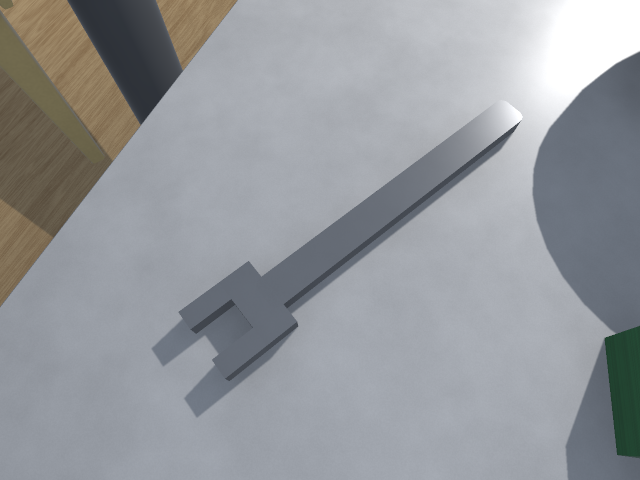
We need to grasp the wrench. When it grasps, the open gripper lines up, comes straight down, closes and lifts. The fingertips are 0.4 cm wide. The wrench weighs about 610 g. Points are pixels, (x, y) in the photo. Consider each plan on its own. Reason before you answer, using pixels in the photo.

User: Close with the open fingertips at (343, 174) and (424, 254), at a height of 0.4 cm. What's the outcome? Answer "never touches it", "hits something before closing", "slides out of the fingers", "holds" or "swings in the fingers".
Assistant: Way in: clear.
The fingers overlap it by 0.8 cm from their tips.
Width at the pads: 2.1 cm
Once gripped, the pads press on it head-on.
Weight: about 610 g
Center of mass: (359, 228), 1.9 cm horizontally from the middle of where it's gripped
The pads can hold that.
Answer: holds

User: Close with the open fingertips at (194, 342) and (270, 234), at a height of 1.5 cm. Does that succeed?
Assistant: Way in: clear.
Between the pads: nothing. They close 0.2 cm short of it.
Answer: No

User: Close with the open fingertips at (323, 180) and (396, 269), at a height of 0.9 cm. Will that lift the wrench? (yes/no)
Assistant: Way in: clear.
The fingers overlap it by 0.4 cm from their tips.
Width at the pads: 2.1 cm
Once gripped, the pads press on it head-on.
Weight: about 610 g
Center of mass: (359, 228), 0.1 cm horizontally from the middle of where it's gripped
The pads can hold that.
Answer: yes

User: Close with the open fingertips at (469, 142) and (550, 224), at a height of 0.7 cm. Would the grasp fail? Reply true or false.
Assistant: Way in: a finger hits the wrench at (469, 131).
Answer: true

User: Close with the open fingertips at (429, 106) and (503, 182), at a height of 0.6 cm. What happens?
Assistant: Way in: clear.
The fingers overlap it by 0.6 cm from their tips.
Width at the pads: 2.1 cm
Once gripped, the pads press on it about 5° from head-on.
Weight: about 610 g
Center of mass: (359, 228), 9.7 cm horizontally from the middle of where it's gripped
That's more twist than the pads can resist.
Answer: It swings in the fingers, since they grip too far from its center of mass.

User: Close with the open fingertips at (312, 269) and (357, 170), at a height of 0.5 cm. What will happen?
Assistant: Way in: a finger hits the wrench at (307, 269).
Answer: A finger hits the wrench on the way in.

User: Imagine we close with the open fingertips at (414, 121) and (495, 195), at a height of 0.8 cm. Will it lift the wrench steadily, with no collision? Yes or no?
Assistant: Way in: clear.
The fingers overlap it by 0.4 cm from their tips.
Width at the pads: 2.0 cm
Once gripped, the pads press on it head-on.
Weight: about 610 g
Center of mass: (359, 228), 8.2 cm horizontally from the middle of where it's gripped
That's more twist than the pads can resist.
Answer: No
